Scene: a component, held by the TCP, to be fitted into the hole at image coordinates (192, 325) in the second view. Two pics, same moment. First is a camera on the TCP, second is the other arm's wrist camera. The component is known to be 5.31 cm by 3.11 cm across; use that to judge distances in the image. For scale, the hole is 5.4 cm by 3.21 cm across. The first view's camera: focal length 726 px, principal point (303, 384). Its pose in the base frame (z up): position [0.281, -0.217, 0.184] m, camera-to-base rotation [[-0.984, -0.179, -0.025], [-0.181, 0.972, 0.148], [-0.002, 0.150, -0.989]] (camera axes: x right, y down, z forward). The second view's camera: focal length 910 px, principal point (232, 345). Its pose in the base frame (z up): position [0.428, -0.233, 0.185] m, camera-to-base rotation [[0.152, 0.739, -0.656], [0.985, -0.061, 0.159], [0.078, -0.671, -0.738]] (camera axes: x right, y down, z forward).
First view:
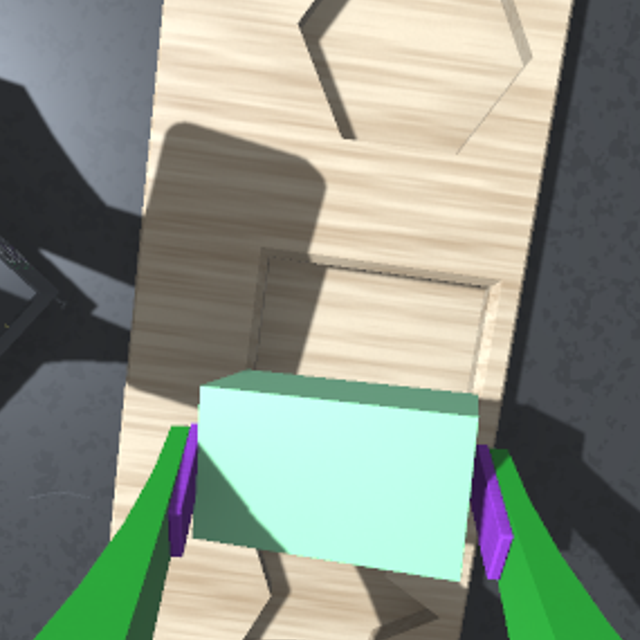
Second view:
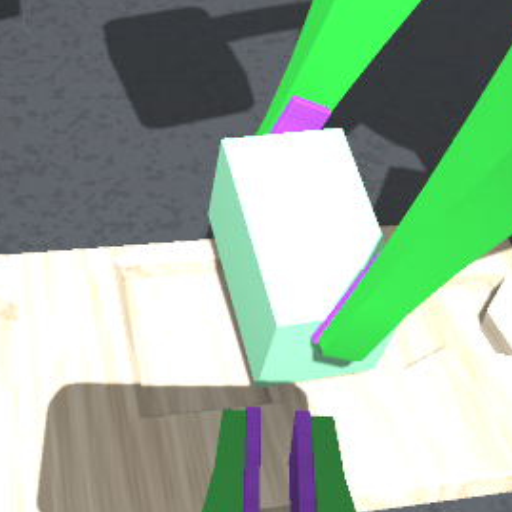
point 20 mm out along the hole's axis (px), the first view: (379, 346)
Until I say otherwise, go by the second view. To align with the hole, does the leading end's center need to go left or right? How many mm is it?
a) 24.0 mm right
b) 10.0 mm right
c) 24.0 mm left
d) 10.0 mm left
c
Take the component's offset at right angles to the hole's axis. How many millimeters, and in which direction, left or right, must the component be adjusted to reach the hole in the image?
24.0 mm, left
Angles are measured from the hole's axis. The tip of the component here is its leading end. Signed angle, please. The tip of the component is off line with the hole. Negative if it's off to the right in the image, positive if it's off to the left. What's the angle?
4°
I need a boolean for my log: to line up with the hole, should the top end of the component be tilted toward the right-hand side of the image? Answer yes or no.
no
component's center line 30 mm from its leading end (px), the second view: (311, 220)
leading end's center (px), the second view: (288, 289)
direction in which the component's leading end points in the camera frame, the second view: [-0.13, 0.48, 0.87]
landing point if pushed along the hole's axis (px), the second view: (282, 321)
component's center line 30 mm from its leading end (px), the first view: (327, 481)
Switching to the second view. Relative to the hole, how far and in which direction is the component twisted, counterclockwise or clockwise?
It's twisted 3° counterclockwise.
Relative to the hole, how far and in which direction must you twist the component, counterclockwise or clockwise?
Twist it 3° clockwise.
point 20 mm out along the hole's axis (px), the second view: (196, 270)
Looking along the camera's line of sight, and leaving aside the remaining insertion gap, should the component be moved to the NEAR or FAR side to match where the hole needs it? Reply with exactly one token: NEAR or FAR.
NEAR
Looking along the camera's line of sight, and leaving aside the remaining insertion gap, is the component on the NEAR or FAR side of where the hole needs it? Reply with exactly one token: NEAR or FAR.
FAR
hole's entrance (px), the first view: (370, 338)
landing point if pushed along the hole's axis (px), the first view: (349, 436)
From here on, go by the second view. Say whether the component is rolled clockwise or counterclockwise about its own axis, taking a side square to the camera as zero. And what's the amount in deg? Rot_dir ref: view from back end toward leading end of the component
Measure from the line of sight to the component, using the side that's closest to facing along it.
counterclockwise, 31°
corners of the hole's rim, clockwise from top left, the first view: (268, 256), (492, 287), (470, 417), (251, 388)
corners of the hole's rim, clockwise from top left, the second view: (120, 261), (231, 252), (273, 397), (146, 411)
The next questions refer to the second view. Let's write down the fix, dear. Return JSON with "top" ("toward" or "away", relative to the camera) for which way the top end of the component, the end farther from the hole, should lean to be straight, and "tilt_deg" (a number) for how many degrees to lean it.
{"top": "away", "tilt_deg": 13}
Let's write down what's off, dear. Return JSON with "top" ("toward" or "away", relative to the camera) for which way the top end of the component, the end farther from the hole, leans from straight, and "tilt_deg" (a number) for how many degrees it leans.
{"top": "toward", "tilt_deg": 13}
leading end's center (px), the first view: (353, 448)
